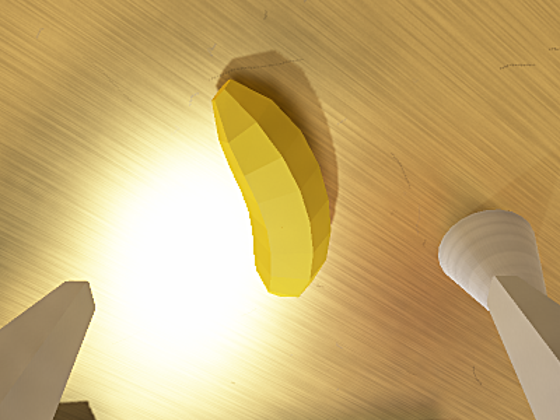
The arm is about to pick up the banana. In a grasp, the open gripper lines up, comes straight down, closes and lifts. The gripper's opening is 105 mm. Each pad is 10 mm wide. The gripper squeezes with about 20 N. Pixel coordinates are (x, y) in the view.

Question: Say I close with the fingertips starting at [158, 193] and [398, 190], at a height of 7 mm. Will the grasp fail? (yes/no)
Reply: no
